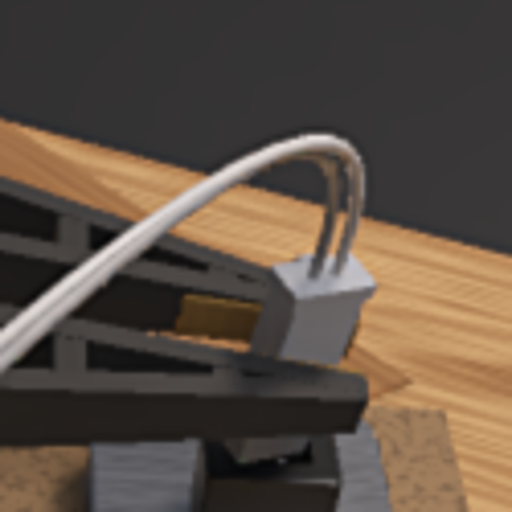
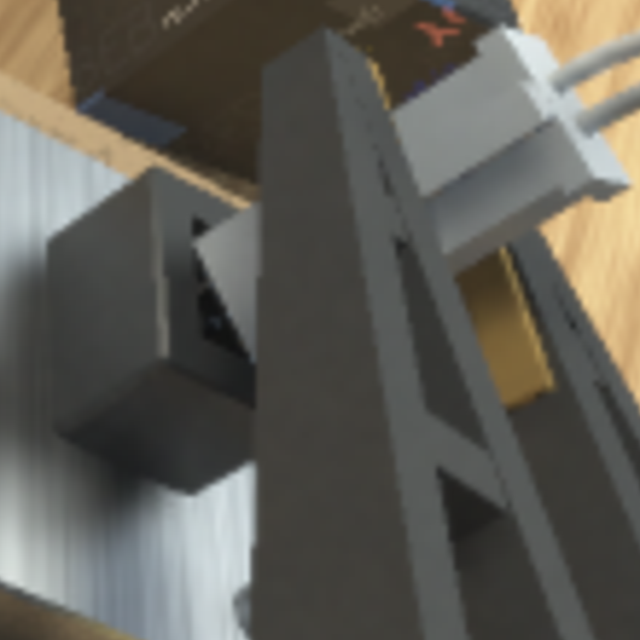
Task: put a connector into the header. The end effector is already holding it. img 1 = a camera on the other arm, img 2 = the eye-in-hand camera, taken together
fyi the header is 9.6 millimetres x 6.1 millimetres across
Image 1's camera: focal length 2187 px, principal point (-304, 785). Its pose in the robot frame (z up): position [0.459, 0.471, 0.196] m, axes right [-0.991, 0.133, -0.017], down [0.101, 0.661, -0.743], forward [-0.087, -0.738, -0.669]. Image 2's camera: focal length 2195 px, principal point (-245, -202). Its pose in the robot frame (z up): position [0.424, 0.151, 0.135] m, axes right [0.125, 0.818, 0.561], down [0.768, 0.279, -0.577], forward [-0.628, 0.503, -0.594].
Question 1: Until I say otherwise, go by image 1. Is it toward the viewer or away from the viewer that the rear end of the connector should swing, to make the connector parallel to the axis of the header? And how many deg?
6.4° away
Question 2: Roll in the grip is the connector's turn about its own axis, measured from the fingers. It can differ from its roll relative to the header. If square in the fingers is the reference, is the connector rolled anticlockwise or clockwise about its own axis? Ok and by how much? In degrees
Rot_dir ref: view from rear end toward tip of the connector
27.0° anticlockwise
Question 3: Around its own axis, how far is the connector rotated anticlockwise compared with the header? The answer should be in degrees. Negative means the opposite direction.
+27.0
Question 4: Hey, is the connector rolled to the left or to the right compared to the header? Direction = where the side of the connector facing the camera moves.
Right
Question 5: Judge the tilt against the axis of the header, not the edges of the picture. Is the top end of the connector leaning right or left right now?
Right
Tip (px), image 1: (259, 444)
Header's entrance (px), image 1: (271, 449)
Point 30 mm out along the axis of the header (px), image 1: (313, 222)
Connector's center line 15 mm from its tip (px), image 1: (297, 346)
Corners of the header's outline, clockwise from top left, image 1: (229, 433), (309, 437), (314, 465), (232, 461)
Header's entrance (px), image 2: (231, 292)
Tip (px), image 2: (242, 308)
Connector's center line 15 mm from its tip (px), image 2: (430, 190)
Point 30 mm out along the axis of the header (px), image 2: (593, 63)
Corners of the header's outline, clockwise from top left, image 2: (191, 214), (260, 250), (273, 373), (201, 337)
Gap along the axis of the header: 0.8 mm
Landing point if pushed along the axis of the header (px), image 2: (234, 313)
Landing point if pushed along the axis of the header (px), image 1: (258, 449)
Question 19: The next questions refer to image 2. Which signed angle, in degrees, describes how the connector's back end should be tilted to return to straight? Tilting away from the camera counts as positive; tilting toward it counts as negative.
-10.6°
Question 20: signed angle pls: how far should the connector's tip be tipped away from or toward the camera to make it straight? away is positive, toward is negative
+10.6°
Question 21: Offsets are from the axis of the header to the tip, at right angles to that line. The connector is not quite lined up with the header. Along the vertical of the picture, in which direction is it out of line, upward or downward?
Downward
